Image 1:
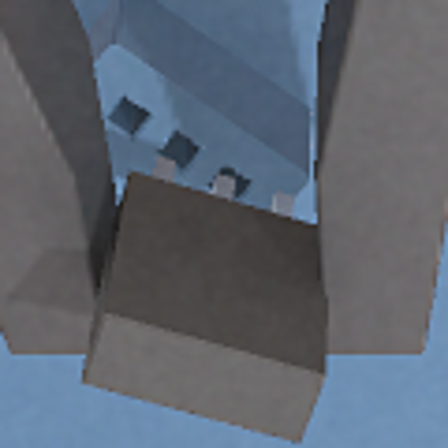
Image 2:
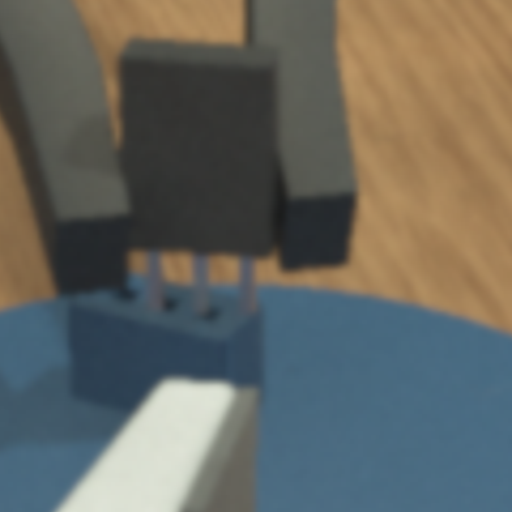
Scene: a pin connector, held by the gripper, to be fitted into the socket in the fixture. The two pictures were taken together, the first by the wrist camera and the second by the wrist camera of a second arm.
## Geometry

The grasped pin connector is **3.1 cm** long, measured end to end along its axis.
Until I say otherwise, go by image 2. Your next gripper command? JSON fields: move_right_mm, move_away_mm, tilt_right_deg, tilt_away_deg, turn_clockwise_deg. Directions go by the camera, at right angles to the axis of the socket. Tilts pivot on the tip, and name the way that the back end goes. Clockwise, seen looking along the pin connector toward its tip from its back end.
{"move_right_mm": -3.9, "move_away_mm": 2.3, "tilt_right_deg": -1, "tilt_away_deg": -1, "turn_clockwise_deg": 19}
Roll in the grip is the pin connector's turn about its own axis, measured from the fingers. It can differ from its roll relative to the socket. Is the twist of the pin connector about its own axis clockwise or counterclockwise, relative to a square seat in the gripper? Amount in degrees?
19 deg clockwise
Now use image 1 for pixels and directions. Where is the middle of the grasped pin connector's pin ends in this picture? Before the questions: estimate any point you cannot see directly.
x=223, y=184
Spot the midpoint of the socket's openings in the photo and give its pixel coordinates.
x=179, y=152
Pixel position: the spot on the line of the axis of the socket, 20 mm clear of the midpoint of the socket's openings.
x=159, y=275
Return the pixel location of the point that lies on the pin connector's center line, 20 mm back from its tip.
x=211, y=305
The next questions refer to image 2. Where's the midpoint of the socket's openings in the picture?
x=165, y=302
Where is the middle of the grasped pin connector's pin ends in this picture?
x=201, y=310
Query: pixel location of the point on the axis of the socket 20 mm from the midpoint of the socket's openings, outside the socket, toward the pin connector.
x=161, y=139
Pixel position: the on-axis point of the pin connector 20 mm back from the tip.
x=200, y=144
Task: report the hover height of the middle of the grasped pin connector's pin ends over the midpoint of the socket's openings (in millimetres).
0
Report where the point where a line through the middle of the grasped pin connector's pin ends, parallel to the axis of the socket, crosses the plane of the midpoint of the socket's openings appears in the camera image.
x=201, y=311
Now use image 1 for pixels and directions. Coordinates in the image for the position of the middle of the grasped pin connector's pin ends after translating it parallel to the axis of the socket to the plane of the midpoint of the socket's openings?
x=223, y=182
